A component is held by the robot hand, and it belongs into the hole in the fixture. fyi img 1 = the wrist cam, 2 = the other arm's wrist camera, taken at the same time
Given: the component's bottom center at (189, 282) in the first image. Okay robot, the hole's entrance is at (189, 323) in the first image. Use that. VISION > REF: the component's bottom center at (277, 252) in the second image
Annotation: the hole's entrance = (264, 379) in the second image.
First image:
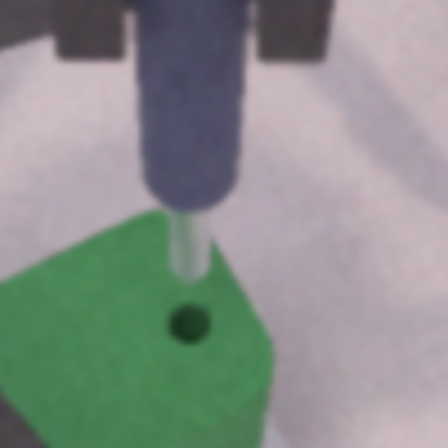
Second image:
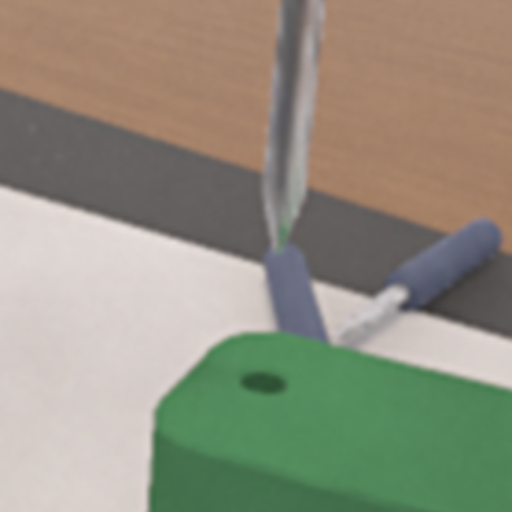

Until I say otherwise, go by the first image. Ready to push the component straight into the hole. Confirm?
Yes. It's lined up and straight, so guide it straight in.
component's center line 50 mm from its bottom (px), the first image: (190, 138)
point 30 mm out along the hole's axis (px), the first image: (190, 254)
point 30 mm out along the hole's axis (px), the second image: (284, 174)
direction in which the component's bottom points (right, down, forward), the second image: [-0.07, 0.95, 0.31]
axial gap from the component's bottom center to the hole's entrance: 19 mm
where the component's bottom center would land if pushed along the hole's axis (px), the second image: (265, 379)
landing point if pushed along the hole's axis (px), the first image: (189, 324)
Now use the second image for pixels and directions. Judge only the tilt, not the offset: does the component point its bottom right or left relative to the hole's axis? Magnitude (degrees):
0°
